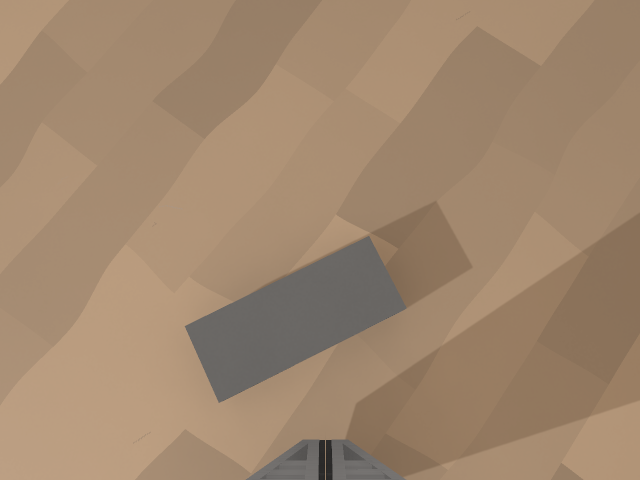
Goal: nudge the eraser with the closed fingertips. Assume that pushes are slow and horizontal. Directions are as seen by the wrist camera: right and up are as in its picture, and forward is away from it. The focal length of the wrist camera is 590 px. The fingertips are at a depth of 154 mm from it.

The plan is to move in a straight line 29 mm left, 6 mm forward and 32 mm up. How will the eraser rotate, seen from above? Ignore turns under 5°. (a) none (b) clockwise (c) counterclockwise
b
